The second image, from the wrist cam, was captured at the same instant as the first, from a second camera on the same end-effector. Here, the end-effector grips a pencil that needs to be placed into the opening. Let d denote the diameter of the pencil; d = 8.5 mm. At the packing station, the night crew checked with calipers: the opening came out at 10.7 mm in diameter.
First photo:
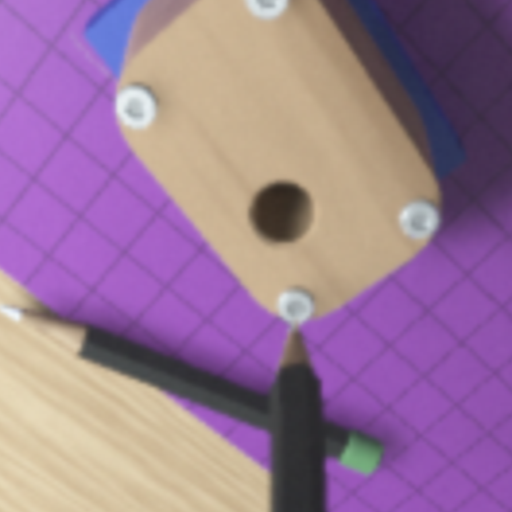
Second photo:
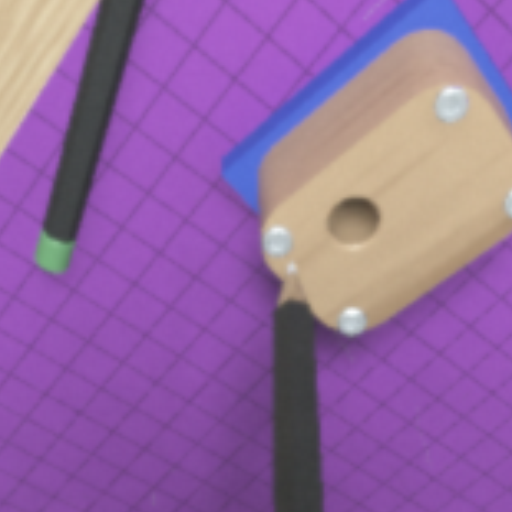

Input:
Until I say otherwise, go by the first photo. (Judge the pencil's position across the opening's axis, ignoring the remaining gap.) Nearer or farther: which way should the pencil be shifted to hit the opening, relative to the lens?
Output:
Nearer
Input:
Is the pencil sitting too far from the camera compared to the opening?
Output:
Yes
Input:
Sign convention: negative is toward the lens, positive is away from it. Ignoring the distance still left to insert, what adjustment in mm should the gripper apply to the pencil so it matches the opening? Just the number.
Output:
-13.8
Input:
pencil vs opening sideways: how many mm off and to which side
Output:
1.5 mm, right
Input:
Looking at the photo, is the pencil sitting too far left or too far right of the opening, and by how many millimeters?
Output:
Too far right, 1.5 mm
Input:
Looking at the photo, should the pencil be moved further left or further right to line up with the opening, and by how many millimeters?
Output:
Further left, 1.5 mm
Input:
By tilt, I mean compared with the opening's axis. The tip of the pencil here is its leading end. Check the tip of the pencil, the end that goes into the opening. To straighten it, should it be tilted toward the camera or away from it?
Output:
Away from it
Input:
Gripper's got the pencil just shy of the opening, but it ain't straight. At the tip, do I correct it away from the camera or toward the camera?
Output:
Away
